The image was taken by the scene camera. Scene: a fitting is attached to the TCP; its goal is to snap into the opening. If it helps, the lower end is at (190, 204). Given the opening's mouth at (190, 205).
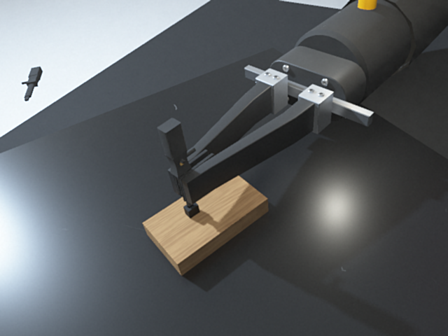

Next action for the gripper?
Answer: Roll the fitting 7° clockwise, as seen from its back end. Then push it straight in.
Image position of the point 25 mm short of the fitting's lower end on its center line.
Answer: (183, 177)
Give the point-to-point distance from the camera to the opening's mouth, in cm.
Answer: 24.7 cm
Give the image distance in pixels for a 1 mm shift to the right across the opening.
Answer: 1.6
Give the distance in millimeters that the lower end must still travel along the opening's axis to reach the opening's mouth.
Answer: 1.5 mm
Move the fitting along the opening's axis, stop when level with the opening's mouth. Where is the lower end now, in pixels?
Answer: (190, 205)
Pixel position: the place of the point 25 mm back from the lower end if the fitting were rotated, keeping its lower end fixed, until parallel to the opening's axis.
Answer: (183, 177)
